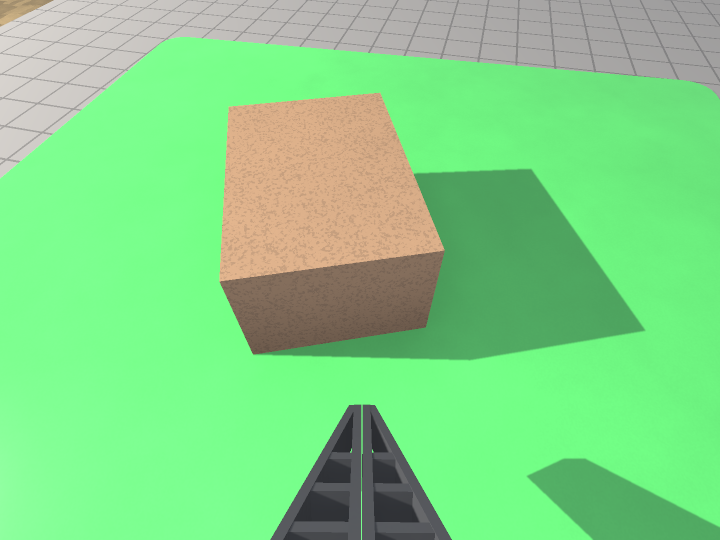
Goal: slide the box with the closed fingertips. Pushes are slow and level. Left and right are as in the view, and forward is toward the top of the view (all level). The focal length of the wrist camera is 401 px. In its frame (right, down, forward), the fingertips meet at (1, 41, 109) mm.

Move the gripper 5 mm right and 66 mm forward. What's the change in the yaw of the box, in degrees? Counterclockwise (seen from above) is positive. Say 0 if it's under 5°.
9
